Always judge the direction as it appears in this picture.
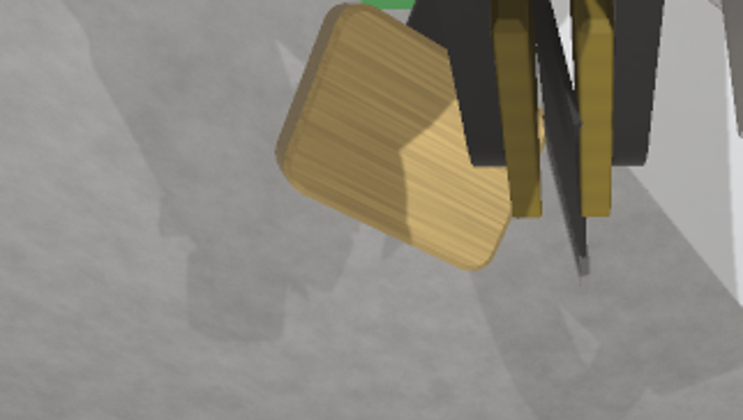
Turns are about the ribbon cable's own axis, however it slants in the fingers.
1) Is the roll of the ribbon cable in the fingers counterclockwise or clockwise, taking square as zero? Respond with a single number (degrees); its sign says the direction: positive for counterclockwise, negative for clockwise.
12
